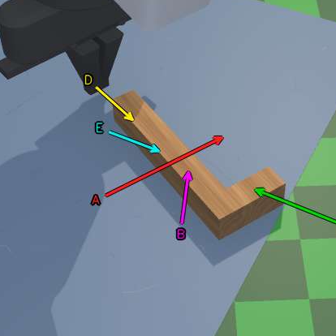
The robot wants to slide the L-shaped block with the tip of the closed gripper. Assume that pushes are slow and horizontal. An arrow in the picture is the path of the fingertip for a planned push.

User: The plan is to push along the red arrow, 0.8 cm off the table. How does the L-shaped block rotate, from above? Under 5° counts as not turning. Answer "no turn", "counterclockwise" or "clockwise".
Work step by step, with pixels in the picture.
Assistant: The push goes from (106, 195) to (221, 137).
In the picture, it goes mostly right.
The center of mass is at (189, 167).
The push's line passes above the center of mass.
Pushing right, above the center of mass, turns it clockwise.
Answer: clockwise
